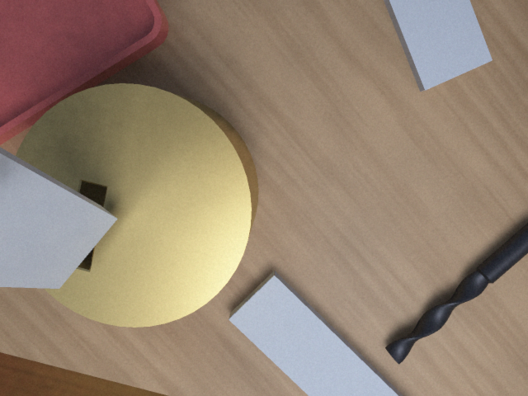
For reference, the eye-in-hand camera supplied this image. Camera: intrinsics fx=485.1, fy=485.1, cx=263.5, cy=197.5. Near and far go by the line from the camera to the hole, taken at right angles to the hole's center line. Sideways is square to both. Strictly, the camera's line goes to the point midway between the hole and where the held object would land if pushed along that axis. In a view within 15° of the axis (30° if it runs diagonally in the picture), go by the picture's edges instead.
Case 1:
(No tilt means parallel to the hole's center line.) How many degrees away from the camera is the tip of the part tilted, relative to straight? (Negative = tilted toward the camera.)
12°

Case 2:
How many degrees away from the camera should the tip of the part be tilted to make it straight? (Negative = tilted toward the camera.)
-12°

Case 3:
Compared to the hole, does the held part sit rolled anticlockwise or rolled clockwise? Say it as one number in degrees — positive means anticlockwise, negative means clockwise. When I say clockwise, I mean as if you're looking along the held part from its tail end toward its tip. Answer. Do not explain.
-23

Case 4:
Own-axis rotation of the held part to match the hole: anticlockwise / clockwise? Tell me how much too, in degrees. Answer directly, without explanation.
anticlockwise, 23°

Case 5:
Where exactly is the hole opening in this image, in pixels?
(85, 226)

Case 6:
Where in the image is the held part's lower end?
(80, 246)

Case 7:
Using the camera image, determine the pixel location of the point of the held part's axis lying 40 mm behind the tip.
(14, 228)

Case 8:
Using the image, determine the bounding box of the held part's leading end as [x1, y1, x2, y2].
[42, 205, 117, 288]

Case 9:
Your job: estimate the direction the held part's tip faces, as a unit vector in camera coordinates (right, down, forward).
[-0.02, 0.20, 0.98]

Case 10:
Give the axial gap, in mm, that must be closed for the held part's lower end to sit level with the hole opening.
7.8 mm

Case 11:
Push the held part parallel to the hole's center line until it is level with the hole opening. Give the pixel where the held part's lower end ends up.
(91, 240)

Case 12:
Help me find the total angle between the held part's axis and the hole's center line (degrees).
20°
